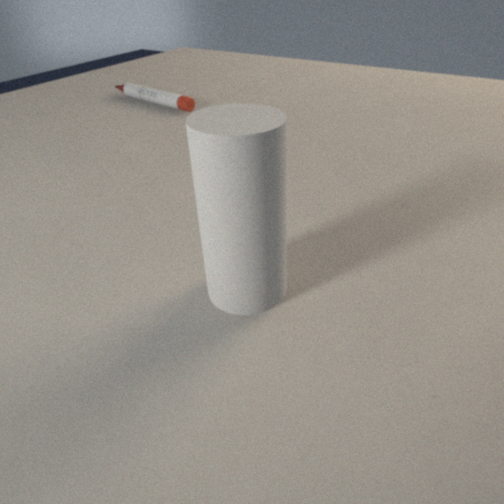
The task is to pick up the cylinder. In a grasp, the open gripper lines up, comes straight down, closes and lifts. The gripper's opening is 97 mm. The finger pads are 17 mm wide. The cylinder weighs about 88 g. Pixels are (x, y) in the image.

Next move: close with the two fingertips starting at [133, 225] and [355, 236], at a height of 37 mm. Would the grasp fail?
No
